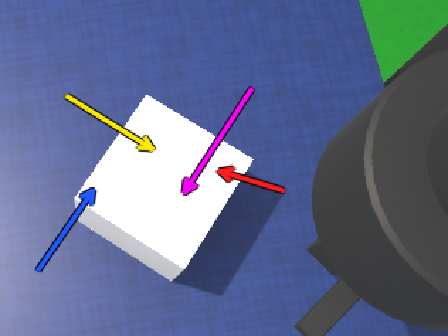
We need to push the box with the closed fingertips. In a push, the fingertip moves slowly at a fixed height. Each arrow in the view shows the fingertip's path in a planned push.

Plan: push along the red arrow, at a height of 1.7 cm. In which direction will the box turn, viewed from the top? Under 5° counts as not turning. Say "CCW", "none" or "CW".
CCW
